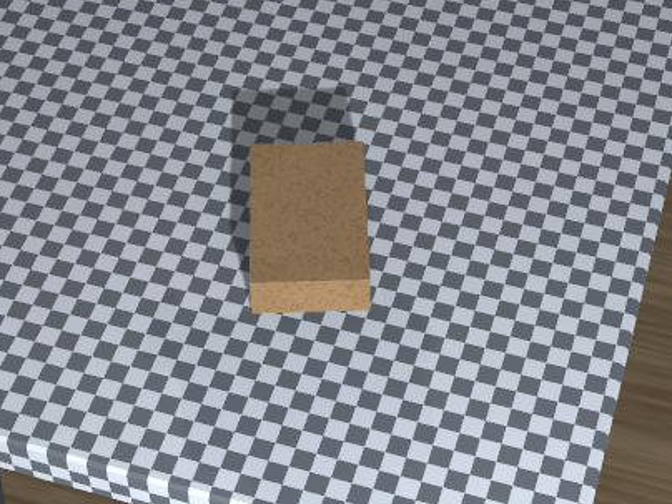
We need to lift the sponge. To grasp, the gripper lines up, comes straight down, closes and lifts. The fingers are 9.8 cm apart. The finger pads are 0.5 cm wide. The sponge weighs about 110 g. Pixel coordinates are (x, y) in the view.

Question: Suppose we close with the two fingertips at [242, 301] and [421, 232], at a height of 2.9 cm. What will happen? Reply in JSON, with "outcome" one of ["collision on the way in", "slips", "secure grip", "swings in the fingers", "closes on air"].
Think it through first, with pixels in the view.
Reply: Way in: clear.
Between the pads: nothing. They close 0.4 cm short of it.
Answer: {"outcome": "closes on air"}
